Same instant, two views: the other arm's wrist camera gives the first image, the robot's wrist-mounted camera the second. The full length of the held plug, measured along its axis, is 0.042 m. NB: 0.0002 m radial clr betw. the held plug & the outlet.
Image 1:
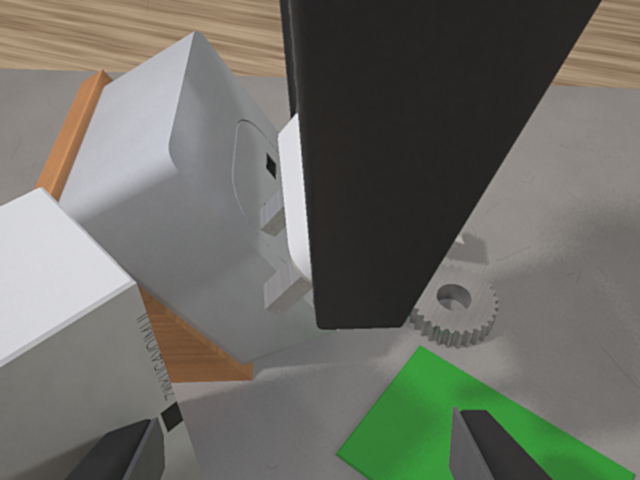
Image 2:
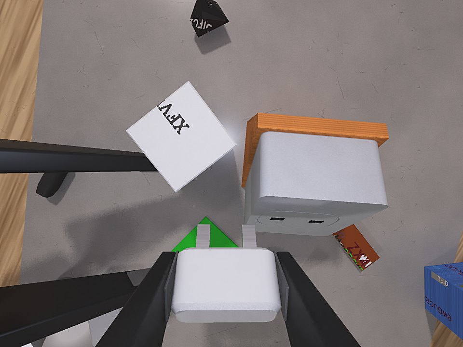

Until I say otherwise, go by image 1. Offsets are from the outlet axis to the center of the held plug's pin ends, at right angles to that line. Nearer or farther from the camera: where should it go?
farther

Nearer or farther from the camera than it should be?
nearer

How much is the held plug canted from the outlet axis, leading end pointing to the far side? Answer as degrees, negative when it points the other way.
11

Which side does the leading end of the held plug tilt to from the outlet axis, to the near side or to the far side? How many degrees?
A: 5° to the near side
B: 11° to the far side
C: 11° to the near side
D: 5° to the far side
B

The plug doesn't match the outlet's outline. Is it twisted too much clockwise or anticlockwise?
anticlockwise

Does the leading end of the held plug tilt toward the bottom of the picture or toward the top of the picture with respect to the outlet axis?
Down

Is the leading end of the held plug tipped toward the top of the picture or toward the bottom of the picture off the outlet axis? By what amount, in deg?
18° down

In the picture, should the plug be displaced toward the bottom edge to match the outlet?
No

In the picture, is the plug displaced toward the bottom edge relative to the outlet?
Yes
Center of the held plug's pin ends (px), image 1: x=268, y=260
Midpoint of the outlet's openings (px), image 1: x=270, y=191
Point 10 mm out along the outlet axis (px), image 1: x=301, y=176
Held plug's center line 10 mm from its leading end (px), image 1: x=296, y=232
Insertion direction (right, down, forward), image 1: [-0.87, 0.37, 0.34]
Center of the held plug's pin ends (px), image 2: x=226, y=225
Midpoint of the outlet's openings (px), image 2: x=296, y=220
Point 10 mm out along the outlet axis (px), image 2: x=297, y=238
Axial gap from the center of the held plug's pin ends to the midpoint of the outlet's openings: 8.7 mm
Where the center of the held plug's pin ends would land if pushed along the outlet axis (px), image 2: x=227, y=209
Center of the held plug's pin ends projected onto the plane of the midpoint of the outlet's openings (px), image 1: x=234, y=275
